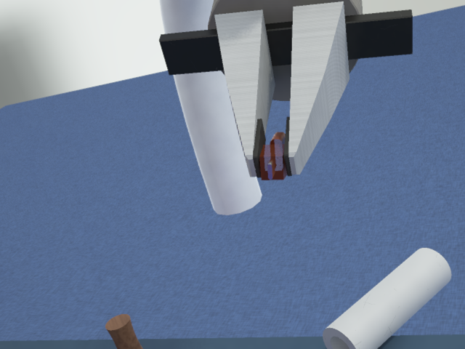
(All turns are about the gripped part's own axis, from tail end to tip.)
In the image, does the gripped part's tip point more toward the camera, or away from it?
Toward
